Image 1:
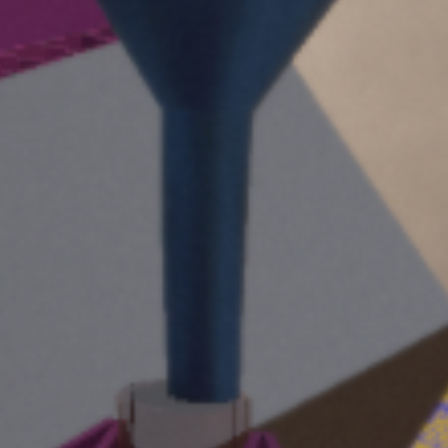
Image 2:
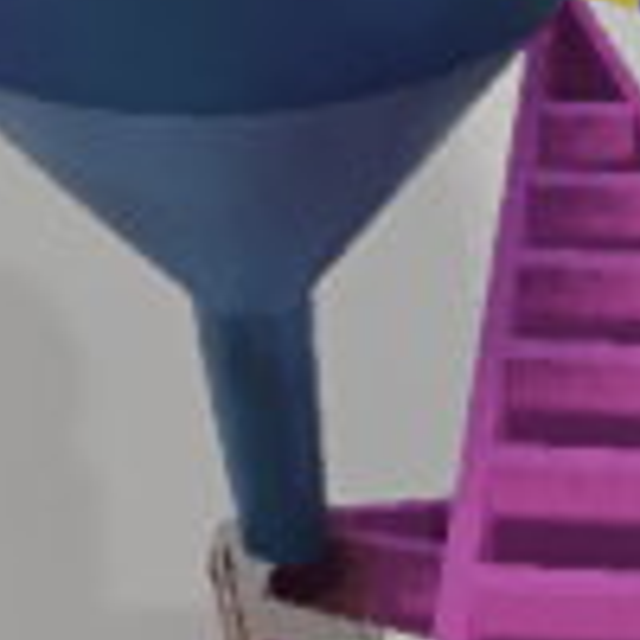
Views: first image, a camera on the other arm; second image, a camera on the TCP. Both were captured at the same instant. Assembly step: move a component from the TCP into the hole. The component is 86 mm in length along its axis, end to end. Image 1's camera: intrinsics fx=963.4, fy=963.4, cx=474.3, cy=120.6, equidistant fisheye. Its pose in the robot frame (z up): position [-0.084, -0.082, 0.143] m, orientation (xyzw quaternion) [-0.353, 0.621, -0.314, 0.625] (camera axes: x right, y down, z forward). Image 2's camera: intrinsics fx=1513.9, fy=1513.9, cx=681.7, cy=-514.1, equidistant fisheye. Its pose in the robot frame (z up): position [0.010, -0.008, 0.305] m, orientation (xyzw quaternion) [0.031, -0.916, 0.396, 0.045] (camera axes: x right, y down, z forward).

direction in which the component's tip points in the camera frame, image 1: [-0.03, 1.00, -0.01]
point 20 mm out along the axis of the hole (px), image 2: [270, 427]
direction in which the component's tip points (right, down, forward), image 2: [-0.04, 0.99, 0.13]
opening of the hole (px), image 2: [289, 554]
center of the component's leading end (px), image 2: [285, 535]
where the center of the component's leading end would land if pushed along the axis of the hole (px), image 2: [285, 536]
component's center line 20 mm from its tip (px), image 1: [204, 245]
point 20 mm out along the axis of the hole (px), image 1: [182, 245]
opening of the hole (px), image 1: [182, 394]
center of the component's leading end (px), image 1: [204, 393]
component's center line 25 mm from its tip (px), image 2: [262, 372]
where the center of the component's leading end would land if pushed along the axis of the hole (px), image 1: [204, 394]
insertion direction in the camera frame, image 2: [-0.04, 0.99, 0.13]
